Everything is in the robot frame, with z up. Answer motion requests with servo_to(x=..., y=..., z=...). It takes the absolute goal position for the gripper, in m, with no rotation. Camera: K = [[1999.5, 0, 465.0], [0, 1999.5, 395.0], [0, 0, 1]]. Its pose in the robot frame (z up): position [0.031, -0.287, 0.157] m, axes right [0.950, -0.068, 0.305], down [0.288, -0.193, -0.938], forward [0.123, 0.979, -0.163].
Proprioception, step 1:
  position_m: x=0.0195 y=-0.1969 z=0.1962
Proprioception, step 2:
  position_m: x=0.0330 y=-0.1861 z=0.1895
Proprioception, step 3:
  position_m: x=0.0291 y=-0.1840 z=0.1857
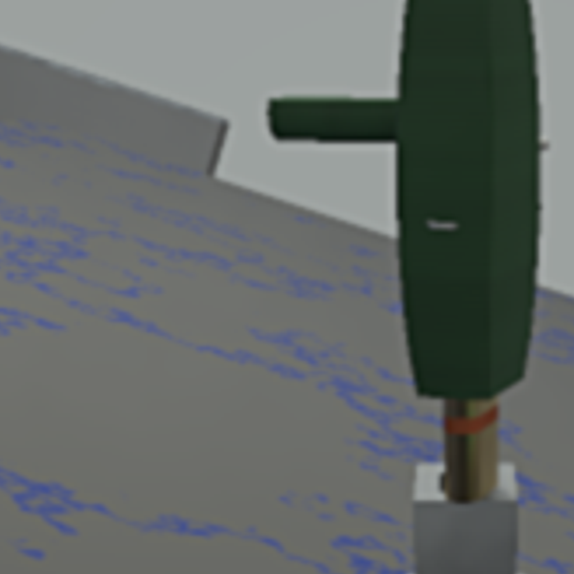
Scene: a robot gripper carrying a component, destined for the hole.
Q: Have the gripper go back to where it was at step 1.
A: servo_to(x=0.0195, y=-0.1969, z=0.1962)
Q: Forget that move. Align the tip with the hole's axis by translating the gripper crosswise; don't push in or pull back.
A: servo_to(x=0.0290, y=-0.1809, z=0.1857)
